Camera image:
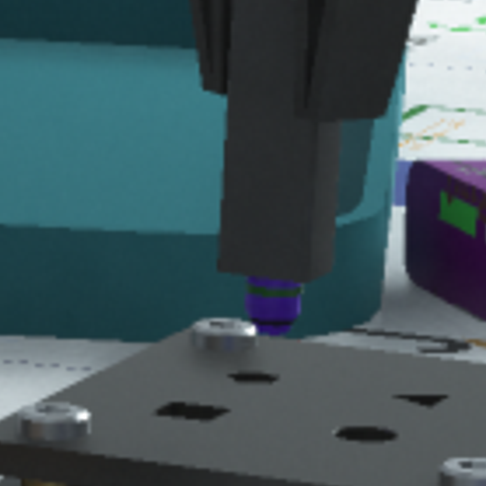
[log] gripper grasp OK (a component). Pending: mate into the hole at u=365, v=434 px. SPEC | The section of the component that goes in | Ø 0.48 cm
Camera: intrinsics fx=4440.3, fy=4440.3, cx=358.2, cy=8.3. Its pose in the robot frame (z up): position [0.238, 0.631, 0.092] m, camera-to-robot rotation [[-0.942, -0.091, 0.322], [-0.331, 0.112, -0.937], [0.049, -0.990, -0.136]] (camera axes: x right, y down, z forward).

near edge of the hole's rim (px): (365,441)

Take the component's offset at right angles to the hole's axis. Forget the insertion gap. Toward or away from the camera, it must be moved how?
Toward the camera

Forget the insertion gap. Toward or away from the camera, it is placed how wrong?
Too far away from the camera
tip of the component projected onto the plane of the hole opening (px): (267,415)
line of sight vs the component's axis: 77°

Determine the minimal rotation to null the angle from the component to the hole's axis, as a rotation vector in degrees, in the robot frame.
[1, 1, 0]
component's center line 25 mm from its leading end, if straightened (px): (285,42)

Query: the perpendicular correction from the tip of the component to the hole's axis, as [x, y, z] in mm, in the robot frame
[-9.6, 2.0, 0.0]

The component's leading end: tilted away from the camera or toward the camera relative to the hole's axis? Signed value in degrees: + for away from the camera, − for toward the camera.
1
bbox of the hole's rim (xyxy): [333, 426, 397, 441]

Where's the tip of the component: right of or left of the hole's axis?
left

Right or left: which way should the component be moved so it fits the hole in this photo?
right
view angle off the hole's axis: 77°
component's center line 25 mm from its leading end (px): (288,43)

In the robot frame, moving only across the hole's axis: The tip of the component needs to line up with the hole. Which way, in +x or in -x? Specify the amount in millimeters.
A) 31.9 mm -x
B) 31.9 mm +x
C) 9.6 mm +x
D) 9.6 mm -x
D
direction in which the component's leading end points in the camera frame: [-0.06, 0.99, 0.15]
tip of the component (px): (271,331)
